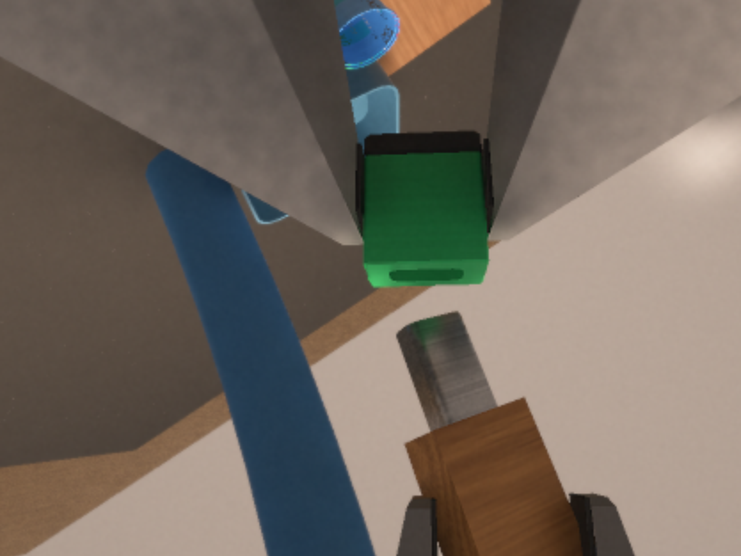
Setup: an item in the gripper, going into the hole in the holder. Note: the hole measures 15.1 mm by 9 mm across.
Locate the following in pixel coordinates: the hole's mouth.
[426, 275]

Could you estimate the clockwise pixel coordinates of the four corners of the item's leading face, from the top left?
[393, 335], [409, 322], [461, 309], [443, 322]

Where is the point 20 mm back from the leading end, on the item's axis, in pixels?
[460, 409]

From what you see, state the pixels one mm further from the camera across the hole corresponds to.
1.3

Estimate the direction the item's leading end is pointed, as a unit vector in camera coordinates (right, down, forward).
[-0.34, -0.87, 0.36]

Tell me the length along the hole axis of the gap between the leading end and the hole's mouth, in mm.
6.4

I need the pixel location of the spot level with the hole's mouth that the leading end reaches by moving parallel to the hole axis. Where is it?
[426, 294]

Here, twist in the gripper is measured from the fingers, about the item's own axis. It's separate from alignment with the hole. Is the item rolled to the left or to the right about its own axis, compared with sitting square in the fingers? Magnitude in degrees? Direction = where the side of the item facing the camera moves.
30 deg right

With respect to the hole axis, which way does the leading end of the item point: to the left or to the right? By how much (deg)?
19 deg left

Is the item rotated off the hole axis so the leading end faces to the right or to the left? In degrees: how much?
19 deg left

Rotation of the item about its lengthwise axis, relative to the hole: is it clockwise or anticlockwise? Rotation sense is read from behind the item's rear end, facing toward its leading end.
Clockwise

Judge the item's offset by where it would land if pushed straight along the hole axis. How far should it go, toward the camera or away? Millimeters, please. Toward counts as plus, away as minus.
+16.9 mm

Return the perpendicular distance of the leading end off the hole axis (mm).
16.9
